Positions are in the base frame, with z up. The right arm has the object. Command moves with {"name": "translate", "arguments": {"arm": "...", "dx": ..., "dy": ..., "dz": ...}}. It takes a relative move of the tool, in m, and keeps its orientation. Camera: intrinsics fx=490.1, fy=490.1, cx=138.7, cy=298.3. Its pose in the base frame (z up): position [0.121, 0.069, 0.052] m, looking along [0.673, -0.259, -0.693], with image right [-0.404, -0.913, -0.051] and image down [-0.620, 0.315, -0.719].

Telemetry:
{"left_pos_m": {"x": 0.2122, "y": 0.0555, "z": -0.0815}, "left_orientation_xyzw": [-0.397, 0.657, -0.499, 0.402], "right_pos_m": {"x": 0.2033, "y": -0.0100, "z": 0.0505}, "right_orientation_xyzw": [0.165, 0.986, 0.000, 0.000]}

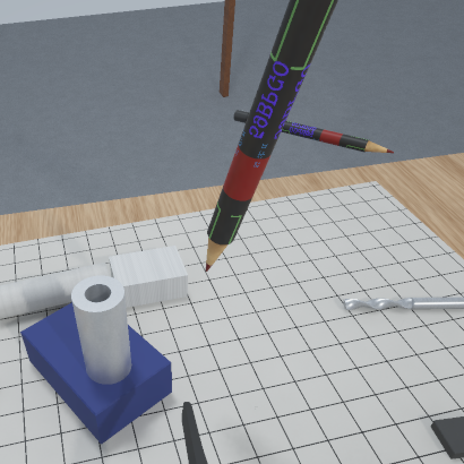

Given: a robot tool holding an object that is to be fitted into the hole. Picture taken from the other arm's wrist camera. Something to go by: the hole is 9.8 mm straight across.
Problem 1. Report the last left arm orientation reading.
[-0.397, 0.657, -0.499, 0.402]
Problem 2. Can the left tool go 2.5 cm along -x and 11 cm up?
{"name": "translate", "arguments": {"arm": "left", "dx": -0.0250, "dy": 0.0000, "dz": 0.1100}}
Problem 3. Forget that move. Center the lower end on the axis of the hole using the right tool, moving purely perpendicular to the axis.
{"name": "translate", "arguments": {"arm": "right", "dx": 0.0133, "dy": 0.0372, "dz": 0.0000}}
